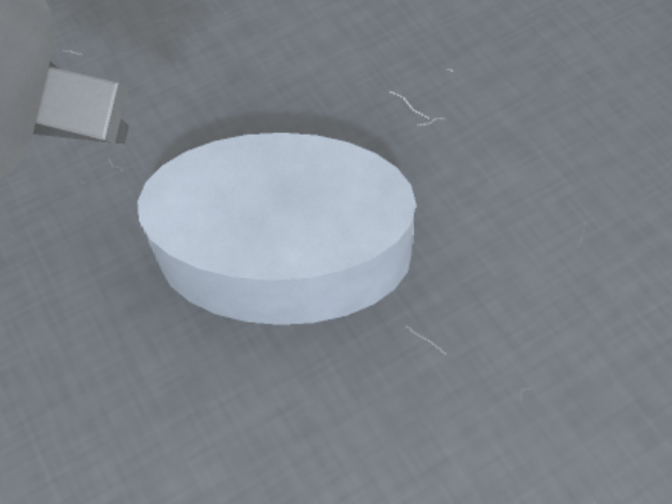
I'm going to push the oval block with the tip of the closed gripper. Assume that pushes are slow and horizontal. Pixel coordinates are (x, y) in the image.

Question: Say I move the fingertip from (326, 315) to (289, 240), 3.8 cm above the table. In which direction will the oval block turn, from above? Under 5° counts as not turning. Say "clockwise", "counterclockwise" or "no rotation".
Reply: no rotation
